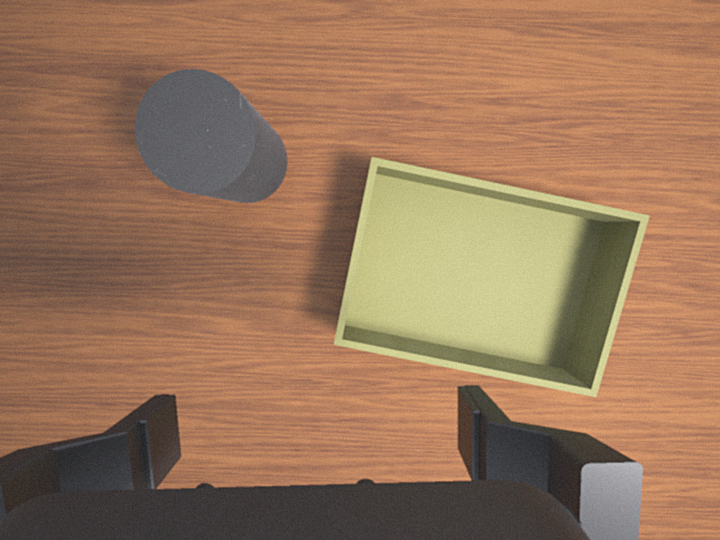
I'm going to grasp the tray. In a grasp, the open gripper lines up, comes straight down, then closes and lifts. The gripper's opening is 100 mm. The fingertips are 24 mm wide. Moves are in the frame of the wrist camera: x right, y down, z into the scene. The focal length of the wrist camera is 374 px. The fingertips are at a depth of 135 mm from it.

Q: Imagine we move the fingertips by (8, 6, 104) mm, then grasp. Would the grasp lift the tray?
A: No.

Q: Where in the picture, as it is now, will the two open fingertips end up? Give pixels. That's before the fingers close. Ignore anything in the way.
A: (270, 367) and (427, 362)

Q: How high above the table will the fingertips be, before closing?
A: 15 mm
